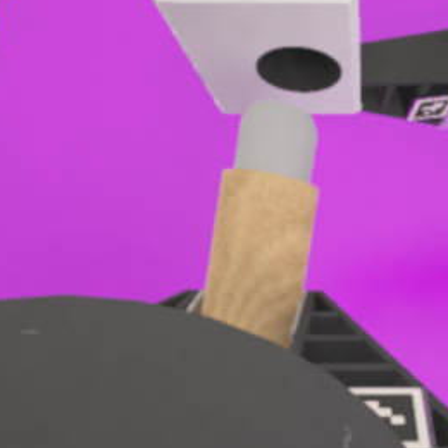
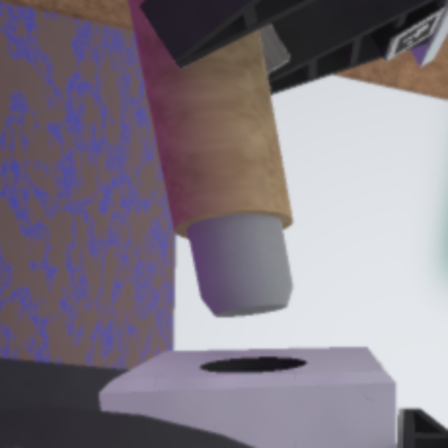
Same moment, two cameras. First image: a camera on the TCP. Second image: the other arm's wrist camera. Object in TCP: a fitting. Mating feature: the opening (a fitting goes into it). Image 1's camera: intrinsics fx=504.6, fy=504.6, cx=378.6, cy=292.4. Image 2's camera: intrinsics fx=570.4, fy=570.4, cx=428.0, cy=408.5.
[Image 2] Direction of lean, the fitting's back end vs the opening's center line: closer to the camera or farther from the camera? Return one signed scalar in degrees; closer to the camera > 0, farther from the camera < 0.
-10
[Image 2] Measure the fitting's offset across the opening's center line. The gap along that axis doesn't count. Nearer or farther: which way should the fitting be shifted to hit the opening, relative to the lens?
Nearer
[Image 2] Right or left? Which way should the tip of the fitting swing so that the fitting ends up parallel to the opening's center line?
Left
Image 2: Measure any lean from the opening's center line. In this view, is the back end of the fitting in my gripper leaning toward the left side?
Yes
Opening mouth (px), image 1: [299, 71]
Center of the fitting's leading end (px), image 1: [282, 112]
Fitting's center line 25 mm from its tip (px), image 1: [268, 206]
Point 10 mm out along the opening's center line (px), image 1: [299, 107]
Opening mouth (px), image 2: [254, 364]
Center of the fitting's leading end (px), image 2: [251, 311]
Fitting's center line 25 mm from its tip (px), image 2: [229, 196]
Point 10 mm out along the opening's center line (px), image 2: [251, 318]
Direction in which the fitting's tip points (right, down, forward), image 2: [0.16, 0.98, 0.10]
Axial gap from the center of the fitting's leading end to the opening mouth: 11.2 mm
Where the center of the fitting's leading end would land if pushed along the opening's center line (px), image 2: [255, 361]
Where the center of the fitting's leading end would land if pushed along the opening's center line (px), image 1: [282, 72]
